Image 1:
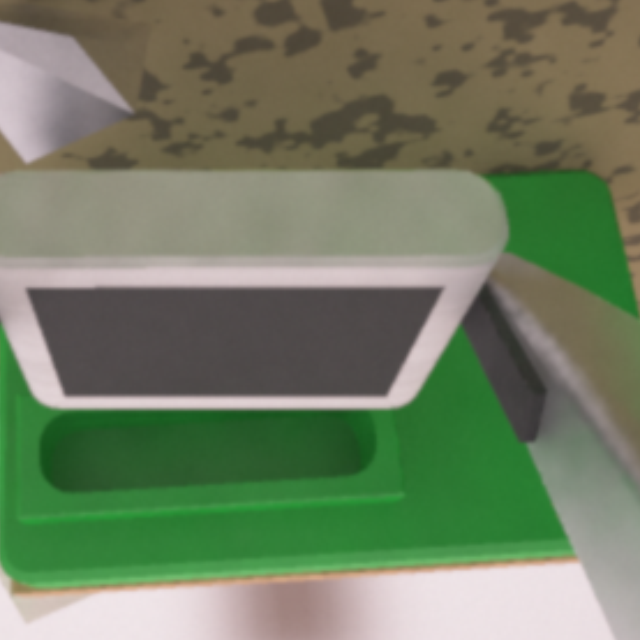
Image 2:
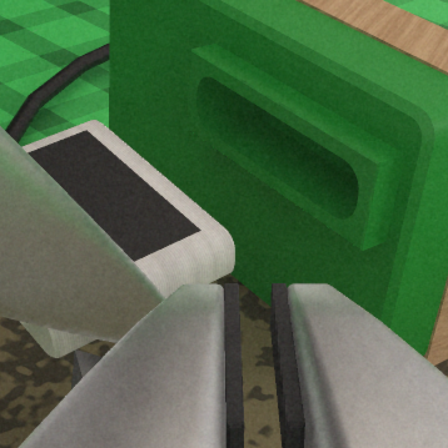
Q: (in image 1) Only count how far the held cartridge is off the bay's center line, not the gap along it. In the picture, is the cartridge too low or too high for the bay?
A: It's too high in the picture.
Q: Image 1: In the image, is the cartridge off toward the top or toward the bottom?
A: Top
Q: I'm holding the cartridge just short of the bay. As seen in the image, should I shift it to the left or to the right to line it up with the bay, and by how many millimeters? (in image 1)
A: To the left, 1.7 mm
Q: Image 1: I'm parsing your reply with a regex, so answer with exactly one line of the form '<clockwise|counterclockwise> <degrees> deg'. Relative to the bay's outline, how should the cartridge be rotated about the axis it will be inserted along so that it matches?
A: counterclockwise 4 deg
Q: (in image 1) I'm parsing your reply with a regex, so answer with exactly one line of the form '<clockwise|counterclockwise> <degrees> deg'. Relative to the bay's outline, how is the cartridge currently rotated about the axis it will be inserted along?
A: clockwise 4 deg
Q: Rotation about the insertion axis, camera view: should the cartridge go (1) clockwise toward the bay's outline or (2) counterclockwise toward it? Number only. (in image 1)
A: 2
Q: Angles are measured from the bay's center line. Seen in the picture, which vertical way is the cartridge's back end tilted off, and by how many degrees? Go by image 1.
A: Up, 7°
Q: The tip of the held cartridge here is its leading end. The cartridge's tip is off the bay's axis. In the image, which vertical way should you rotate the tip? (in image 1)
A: Up
